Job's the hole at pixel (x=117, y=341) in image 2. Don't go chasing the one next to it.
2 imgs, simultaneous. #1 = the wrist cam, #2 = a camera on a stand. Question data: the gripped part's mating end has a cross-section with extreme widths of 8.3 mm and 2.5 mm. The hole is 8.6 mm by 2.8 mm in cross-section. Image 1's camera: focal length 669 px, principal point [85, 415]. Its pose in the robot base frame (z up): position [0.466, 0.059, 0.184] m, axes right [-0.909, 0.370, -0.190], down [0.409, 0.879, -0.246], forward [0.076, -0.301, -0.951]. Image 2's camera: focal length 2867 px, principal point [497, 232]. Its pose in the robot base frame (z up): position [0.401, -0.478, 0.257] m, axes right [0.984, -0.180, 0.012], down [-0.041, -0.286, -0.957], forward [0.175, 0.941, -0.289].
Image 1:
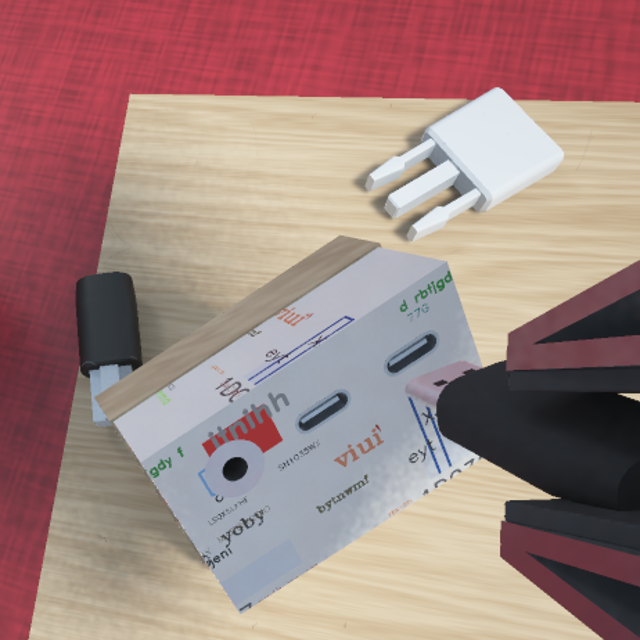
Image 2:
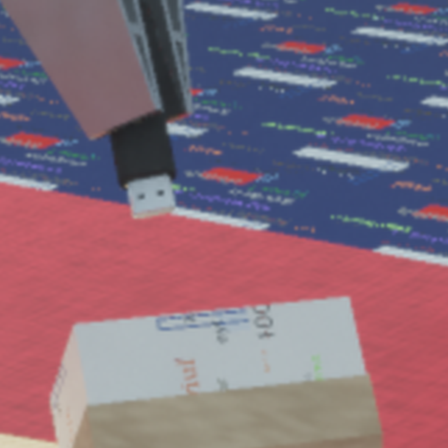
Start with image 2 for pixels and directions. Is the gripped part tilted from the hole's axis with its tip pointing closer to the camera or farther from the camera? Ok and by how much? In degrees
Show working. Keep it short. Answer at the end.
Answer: Tip at [154, 213]
10 mm back along its center line: [145, 166]
If it were straight, that would be at [145, 166]
The difference has a component of 0.0 px closer to the camera
At about 2.3 px/mm, that's 0.0 / 2.3 = 0.0 mm
Its tail end leans asin(0.0 / 10) = 0° that way
Answer: 0°
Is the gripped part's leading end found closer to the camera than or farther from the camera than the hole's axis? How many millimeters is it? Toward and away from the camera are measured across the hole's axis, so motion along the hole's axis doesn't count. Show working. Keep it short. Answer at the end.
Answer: Image 2: tip at [154, 213], hole at [117, 341]
Image 1: tip at [435, 378], hole at [411, 353]
Let g be the gap along the axis, d the offset away from image 2's camera, and s the offset to the right in image 2
s ≈ 11.3 mm
In image 2 it looks 22.4 mm out along the axis: 0.92 g - 0.38 d = 22.4
In image 1 it looks 3.6 mm out along the axis: 0.66 g + 0.49 d - 0.57 s = 3.6
Solving: g = 21.1 mm, d = -7.9 mm
Answer: 7.9 mm closer
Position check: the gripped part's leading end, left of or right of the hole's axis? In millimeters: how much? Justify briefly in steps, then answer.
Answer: Tip at [154, 213], hole at [117, 341]
Gap along the axis ≈ 21.1 mm
Pushed straight in, it lands at [174, 314]
Its miss has a component of 60.4 px right
Scale that way ≈ 5.37 px/mm
Offset = 60.4 / 5.37 = 11.2 mm
Answer: 11.2 mm right
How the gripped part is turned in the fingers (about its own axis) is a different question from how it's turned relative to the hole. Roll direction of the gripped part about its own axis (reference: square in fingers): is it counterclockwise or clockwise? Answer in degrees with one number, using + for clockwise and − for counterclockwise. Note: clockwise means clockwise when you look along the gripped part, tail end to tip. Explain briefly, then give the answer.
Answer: Across its tip, its midline runs from [133, 217] to [175, 209]
Square in the fingers, that would run from [135, 220] to [173, 206]
So it's rolled about 22° counterclockwise
Answer: -22
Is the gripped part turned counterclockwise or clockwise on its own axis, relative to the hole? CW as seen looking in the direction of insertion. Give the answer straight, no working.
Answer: Clockwise
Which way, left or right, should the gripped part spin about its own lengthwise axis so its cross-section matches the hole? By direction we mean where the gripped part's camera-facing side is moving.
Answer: Right
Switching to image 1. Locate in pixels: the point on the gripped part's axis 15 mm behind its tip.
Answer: [542, 425]
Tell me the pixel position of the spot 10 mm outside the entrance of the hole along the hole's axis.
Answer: [458, 373]
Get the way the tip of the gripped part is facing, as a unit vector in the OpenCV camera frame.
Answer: [-0.21, -0.35, 0.91]
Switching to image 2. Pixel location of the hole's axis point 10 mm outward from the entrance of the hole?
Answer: [108, 293]
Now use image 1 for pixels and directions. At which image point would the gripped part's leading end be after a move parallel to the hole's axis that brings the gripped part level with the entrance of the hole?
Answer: [336, 334]
